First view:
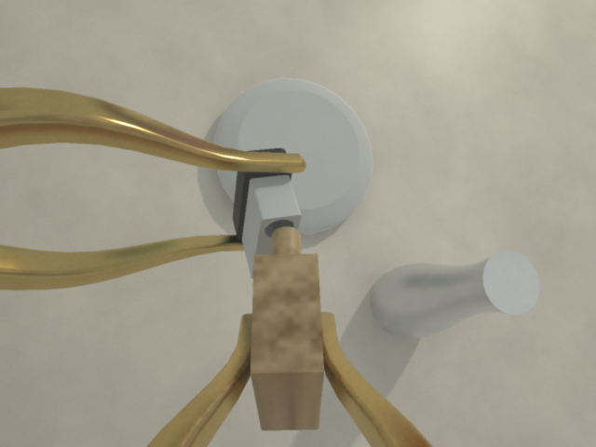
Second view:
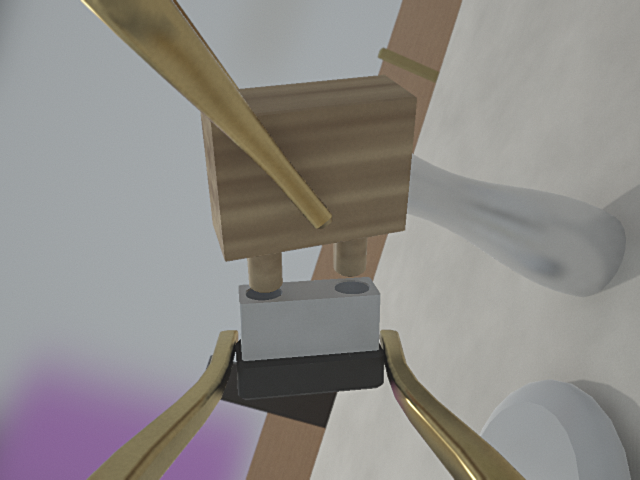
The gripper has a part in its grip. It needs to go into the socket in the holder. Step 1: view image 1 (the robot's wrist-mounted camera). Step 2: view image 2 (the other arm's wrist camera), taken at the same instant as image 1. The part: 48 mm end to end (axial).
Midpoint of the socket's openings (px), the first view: (274, 248)
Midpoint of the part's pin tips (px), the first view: (286, 254)
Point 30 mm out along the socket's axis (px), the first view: (299, 335)
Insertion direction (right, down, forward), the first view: [-0.25, -0.81, 0.53]
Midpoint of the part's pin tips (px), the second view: (308, 276)
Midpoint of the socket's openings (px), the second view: (308, 289)
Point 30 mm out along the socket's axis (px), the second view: (306, 173)
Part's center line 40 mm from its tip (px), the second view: (307, 130)
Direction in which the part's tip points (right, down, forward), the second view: [0.00, 0.85, 0.53]
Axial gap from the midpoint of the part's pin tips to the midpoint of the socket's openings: 2.2 mm
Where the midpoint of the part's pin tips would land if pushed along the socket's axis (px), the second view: (308, 284)
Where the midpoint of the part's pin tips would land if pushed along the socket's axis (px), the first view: (285, 248)
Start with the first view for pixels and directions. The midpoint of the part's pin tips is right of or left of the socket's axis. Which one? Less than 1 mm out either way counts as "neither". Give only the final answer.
Right
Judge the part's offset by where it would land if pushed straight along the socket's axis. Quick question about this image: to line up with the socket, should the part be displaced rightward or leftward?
It should be displaced leftward.
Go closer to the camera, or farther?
Closer.
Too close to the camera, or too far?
Too far.
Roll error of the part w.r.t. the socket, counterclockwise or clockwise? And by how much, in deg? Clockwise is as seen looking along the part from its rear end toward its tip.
Counterclockwise, 9°
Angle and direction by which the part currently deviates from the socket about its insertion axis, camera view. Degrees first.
9° counterclockwise
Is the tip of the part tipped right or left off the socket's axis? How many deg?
Right, 13°
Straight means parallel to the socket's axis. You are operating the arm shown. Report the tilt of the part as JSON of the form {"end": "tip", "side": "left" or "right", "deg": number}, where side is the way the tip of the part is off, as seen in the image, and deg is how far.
{"end": "tip", "side": "right", "deg": 13}
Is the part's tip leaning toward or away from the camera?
It's leaning away from the camera.
